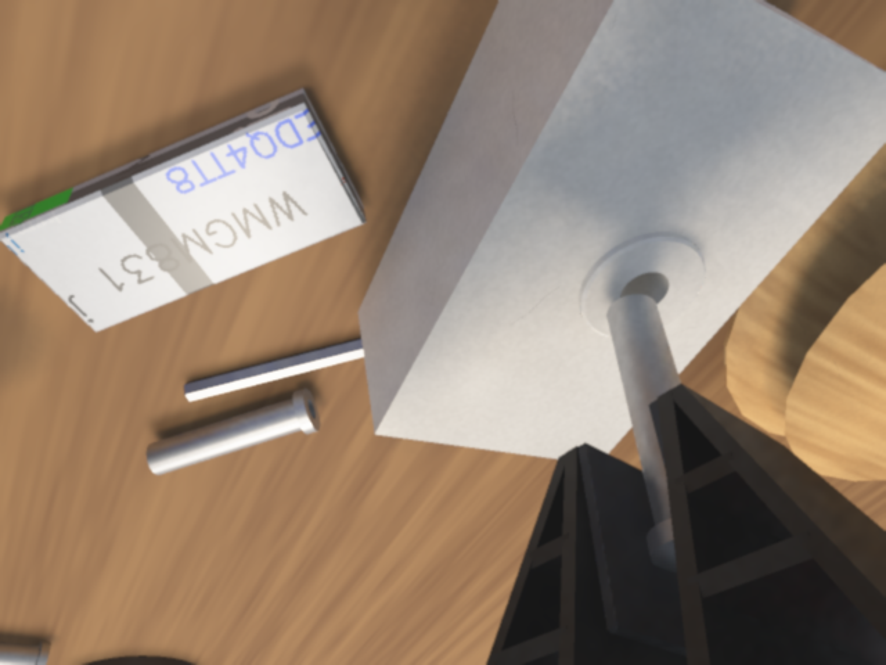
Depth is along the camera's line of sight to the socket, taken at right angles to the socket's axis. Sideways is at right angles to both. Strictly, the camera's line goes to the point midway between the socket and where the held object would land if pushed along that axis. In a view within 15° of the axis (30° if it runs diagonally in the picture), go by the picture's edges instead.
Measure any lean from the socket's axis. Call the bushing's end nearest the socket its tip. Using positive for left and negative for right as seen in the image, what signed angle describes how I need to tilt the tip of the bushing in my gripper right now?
11°
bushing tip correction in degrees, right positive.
-11
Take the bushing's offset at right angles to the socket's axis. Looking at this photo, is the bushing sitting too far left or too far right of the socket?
It's sitting too far left.
